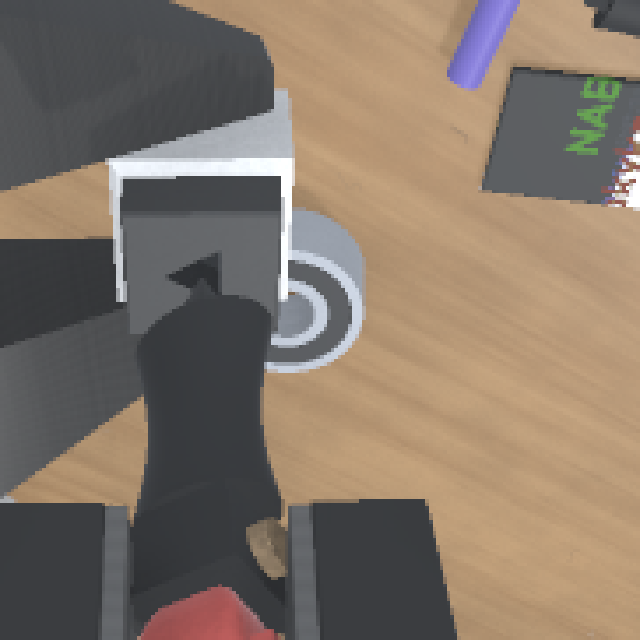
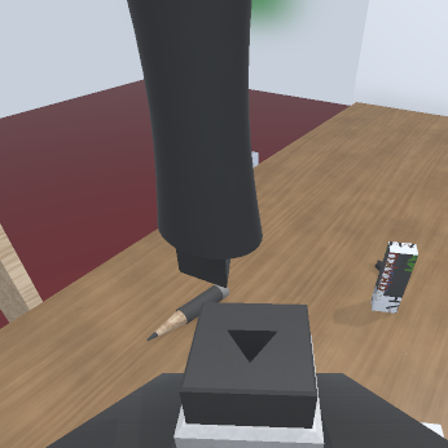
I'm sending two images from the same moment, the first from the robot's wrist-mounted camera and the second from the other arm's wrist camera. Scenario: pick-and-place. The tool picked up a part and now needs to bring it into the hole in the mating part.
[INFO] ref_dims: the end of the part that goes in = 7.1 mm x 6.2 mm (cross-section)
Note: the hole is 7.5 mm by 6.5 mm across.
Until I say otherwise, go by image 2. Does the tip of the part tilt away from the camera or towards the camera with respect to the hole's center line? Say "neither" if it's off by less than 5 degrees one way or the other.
neither
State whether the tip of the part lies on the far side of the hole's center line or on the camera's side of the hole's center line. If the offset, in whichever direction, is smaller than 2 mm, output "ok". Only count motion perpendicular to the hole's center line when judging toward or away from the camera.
ok
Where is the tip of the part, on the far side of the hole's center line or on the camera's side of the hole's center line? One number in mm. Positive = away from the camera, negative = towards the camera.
+0.7
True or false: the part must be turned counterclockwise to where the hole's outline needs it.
False
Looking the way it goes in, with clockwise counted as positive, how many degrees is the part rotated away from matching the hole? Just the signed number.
-31.6
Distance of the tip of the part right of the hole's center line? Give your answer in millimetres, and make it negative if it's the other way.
-4.6
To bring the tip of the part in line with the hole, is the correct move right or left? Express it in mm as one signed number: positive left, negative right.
-4.6
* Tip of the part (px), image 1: (203, 305)
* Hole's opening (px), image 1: (202, 277)
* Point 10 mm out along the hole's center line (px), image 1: (202, 333)
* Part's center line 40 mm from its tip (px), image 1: (205, 588)
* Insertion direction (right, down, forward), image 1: [0.00, -0.78, 0.62]
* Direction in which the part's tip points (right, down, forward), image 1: [0.00, -0.78, 0.62]
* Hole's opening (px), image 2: (251, 340)
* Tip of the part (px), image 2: (212, 272)
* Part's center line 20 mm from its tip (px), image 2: (195, 81)
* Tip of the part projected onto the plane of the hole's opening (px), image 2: (218, 339)
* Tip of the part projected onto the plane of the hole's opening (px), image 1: (202, 243)
